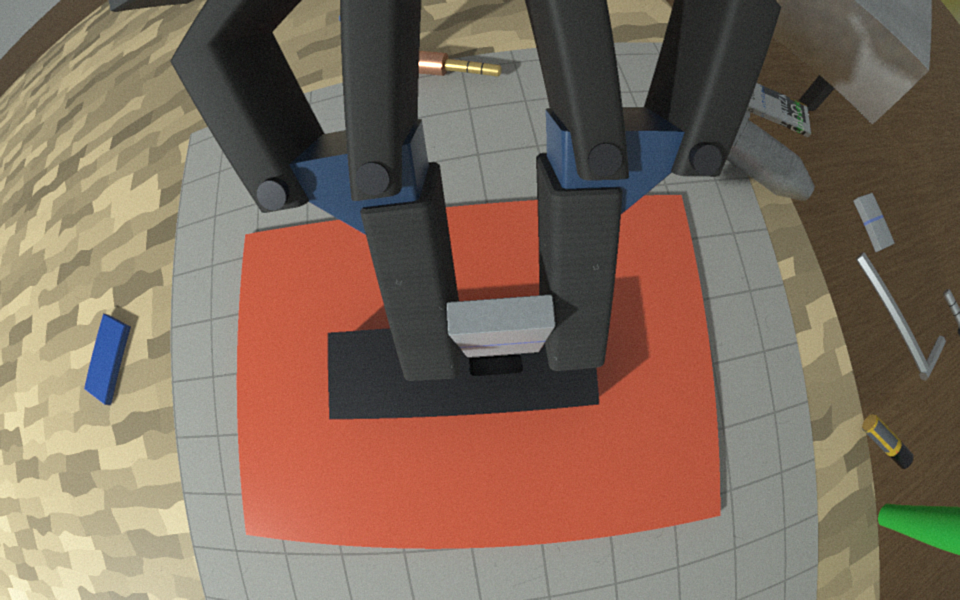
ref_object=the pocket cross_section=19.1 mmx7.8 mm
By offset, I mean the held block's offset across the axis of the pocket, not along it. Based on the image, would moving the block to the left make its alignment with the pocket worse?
No

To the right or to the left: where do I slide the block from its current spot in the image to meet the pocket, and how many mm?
To the left, 2.9 mm
